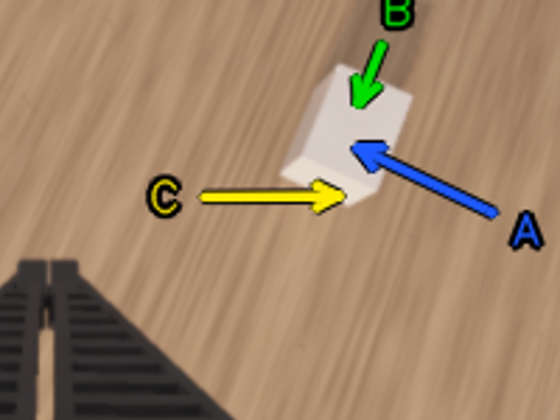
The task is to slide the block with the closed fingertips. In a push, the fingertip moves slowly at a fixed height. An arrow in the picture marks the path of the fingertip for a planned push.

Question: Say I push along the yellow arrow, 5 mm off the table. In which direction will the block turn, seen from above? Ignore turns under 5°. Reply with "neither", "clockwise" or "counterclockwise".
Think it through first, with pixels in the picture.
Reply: The push goes from [204, 197] to [338, 196].
In the picture, it goes mostly right.
The center of mass is at [343, 136]. Projected to the push's height, it's at [335, 142].
The push's line passes below the center of mass.
Pushing right, below the center of mass, turns it counterclockwise.
Answer: counterclockwise
